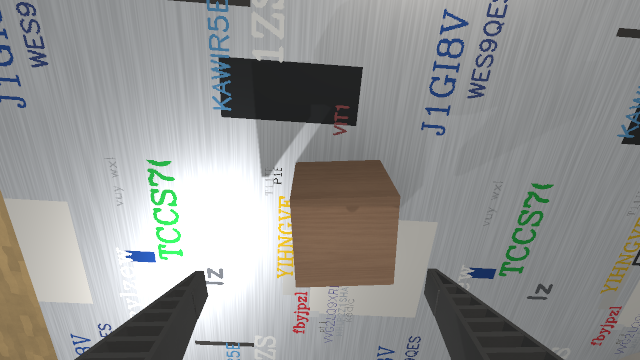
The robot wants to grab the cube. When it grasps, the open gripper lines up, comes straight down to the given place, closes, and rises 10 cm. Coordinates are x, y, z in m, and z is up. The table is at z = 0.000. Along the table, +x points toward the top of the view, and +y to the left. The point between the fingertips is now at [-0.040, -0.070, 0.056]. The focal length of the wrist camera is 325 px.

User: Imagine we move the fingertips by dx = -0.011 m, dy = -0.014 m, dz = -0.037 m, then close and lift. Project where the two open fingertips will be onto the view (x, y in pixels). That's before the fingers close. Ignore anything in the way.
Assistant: [253, 255] and [427, 253]

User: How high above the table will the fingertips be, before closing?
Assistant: 0.019 m

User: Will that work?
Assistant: Yes.

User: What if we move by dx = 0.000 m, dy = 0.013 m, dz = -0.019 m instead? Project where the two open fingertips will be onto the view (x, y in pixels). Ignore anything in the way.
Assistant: [191, 258] and [388, 257]

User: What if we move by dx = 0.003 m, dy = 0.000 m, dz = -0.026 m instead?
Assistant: [220, 246] and [410, 244]

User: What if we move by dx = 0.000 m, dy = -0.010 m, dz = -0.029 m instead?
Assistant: [241, 247] and [427, 245]

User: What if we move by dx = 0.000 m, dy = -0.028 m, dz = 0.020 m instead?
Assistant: [259, 315] and [507, 312]
